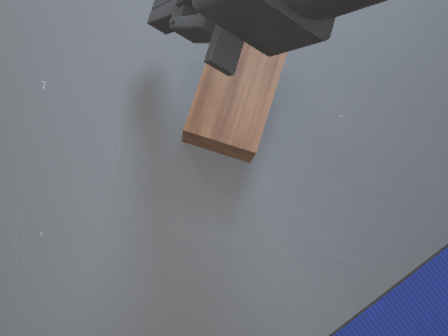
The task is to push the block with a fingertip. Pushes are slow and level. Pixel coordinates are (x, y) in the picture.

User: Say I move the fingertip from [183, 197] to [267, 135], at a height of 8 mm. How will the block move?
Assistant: It slides, and turns counterclockwise by about 35° (seen from above).
